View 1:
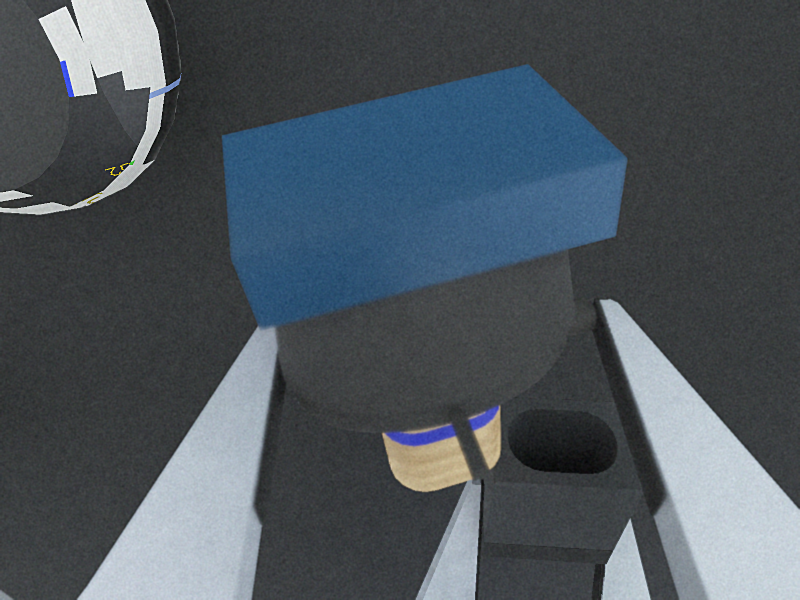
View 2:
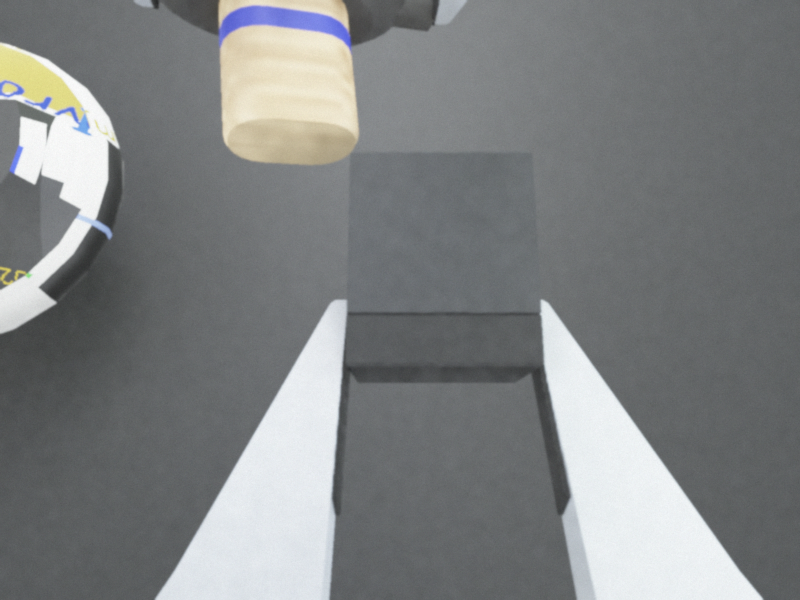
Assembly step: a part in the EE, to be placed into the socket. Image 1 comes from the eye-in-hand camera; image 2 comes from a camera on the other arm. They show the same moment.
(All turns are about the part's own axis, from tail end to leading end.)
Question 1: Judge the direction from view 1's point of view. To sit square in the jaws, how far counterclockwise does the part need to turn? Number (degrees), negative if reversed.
-13
